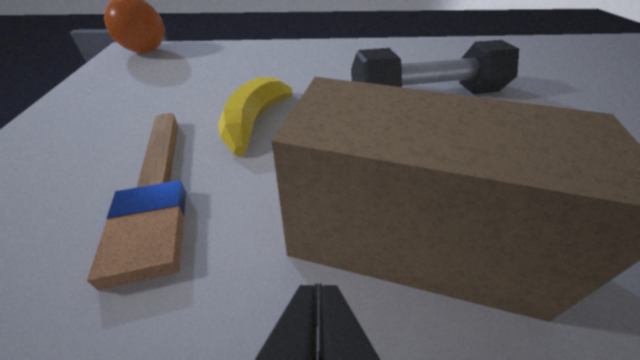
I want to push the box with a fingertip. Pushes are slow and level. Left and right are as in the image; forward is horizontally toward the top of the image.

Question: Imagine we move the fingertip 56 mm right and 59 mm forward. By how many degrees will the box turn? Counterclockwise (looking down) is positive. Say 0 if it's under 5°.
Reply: 0
